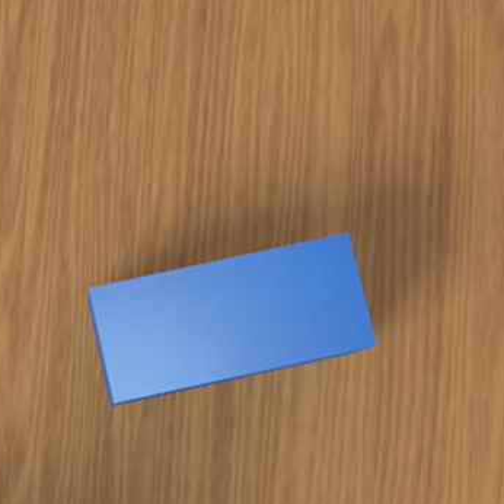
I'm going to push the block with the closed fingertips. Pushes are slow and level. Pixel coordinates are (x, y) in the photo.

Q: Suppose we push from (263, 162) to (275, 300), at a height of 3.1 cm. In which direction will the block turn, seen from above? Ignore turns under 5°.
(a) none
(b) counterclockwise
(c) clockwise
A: c

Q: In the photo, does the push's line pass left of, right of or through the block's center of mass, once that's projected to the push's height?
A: Right of it

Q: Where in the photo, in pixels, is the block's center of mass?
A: (224, 322)

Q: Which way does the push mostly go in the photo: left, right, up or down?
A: down
